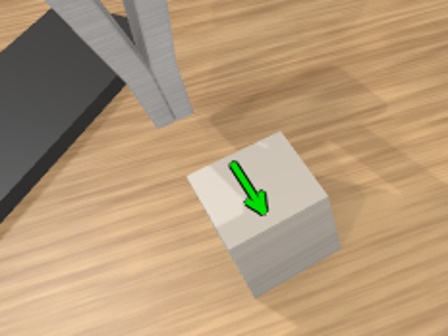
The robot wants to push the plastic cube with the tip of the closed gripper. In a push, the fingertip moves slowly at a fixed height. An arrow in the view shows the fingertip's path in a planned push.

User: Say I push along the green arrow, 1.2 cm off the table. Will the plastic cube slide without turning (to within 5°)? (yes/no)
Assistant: yes
